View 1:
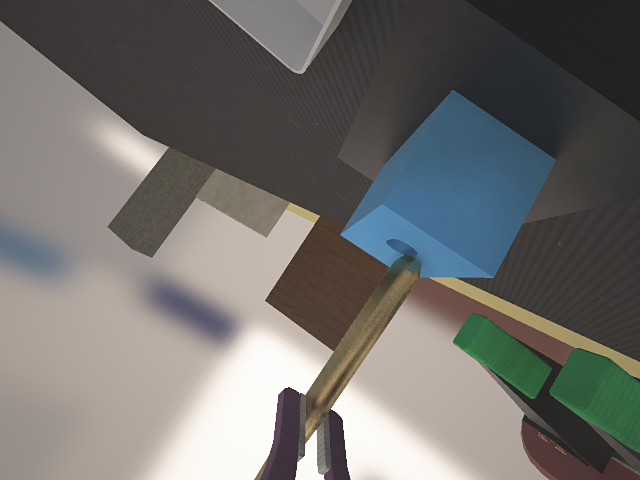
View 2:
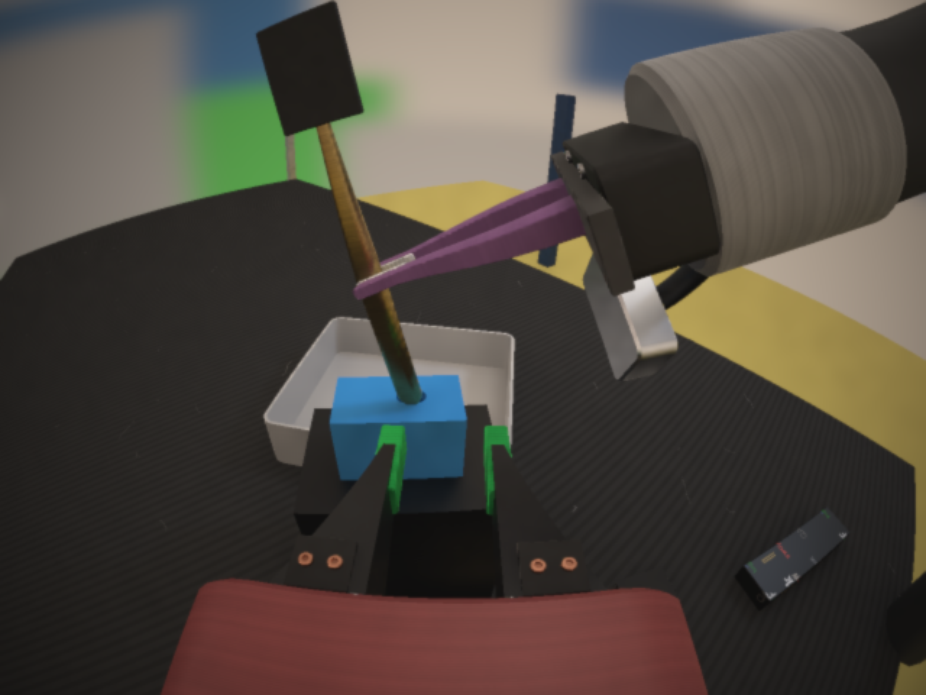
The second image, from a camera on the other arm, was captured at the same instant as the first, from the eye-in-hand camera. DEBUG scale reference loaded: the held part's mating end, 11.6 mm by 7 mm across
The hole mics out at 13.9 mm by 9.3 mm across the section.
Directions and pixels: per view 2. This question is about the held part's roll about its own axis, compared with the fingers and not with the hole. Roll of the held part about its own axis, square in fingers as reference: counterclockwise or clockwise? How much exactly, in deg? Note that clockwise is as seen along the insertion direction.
Clockwise, 3.3 degrees
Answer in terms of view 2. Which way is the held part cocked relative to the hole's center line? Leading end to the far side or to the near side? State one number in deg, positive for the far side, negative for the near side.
+1.0
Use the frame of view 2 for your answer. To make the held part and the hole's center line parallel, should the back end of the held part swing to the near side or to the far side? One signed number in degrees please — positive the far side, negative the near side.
+1.0
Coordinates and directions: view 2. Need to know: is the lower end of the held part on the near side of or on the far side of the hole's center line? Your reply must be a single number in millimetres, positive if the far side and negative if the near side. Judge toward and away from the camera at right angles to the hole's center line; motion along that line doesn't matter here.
-5.1
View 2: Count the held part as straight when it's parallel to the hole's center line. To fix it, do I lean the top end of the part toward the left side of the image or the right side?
Right side
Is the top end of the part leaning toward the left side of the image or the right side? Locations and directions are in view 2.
Left side
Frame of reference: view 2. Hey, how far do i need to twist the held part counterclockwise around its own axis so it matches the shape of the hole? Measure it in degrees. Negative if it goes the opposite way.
+16.2
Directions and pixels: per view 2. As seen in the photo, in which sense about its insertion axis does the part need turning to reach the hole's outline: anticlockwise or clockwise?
anticlockwise
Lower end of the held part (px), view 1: (413, 258)
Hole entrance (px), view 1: (401, 247)
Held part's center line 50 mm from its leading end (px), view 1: (329, 383)
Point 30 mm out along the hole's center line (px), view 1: (352, 329)
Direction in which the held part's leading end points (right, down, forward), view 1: [0.53, -0.84, -0.09]
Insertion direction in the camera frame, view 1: [0.53, -0.83, 0.16]
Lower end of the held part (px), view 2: (412, 401)
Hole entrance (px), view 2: (411, 396)
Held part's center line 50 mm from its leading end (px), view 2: (379, 306)
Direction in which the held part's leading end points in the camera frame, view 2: [0.19, 0.81, 0.56]
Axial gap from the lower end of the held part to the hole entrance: 1.0 mm
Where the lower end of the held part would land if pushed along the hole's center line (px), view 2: (412, 403)
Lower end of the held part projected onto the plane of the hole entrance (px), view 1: (415, 256)
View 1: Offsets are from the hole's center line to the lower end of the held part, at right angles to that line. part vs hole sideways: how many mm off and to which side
5.0 mm, right
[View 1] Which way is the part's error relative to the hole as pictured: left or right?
Right
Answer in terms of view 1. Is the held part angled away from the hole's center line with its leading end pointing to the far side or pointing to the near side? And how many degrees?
Near side, 14.0 degrees
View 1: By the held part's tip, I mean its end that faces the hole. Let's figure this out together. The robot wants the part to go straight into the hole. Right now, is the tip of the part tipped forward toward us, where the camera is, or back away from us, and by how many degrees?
Forward toward us, 14.0 degrees.
